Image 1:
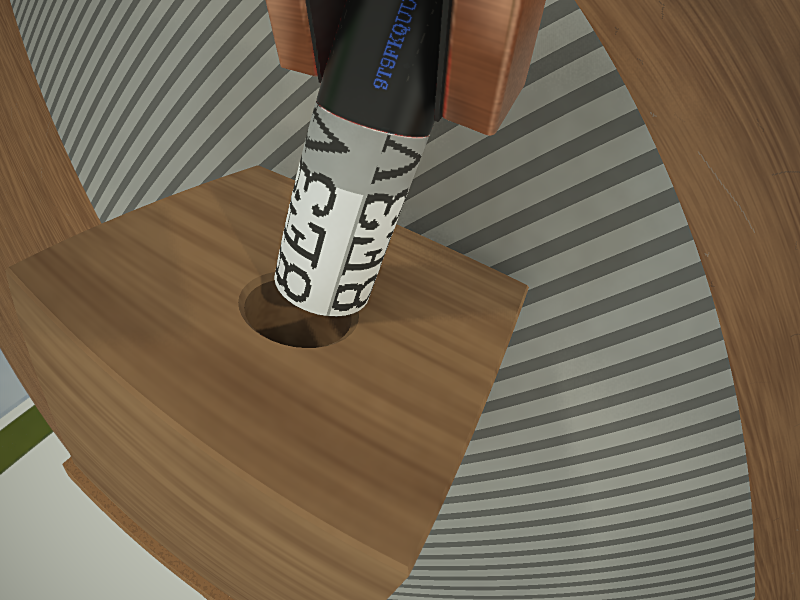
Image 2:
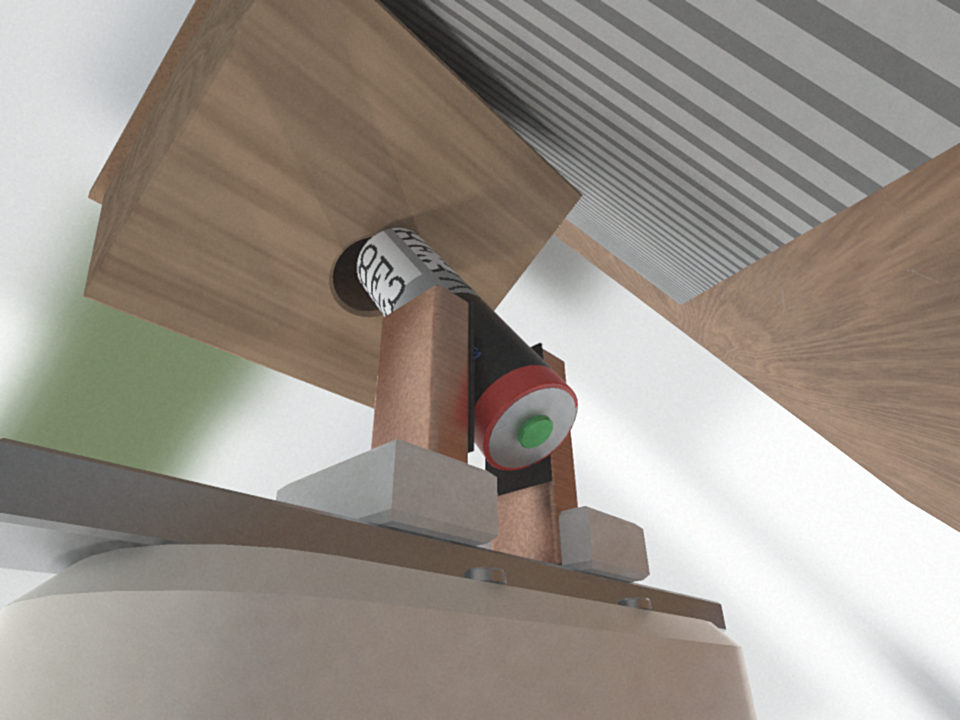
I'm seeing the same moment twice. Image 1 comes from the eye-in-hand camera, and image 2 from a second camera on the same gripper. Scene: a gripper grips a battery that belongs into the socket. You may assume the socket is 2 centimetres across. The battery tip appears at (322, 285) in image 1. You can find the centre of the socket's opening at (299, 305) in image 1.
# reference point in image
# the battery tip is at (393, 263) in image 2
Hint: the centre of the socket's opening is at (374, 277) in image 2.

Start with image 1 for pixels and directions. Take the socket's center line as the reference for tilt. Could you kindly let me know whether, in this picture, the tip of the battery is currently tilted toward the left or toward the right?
The tip is tilted toward the left.

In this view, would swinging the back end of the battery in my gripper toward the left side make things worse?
No

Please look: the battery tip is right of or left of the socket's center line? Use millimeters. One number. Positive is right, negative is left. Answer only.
3

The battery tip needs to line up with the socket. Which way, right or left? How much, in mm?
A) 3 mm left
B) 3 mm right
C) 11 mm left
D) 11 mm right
A

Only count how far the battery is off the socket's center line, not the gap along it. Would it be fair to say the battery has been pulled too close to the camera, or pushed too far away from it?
pushed

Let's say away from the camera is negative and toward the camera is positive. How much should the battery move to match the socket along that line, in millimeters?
+5 mm

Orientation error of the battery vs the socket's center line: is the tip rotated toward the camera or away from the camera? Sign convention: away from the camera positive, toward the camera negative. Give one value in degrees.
1
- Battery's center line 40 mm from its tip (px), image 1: (387, 75)
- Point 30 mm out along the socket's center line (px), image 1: (331, 147)
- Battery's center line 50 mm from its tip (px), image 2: (490, 378)
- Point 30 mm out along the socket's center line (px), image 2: (415, 336)
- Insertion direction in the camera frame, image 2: [-0.42, -0.52, 0.74]
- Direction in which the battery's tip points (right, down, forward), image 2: [-0.46, -0.54, 0.71]
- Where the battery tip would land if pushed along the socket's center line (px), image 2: (390, 259)
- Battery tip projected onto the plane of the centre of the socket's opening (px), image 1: (320, 294)
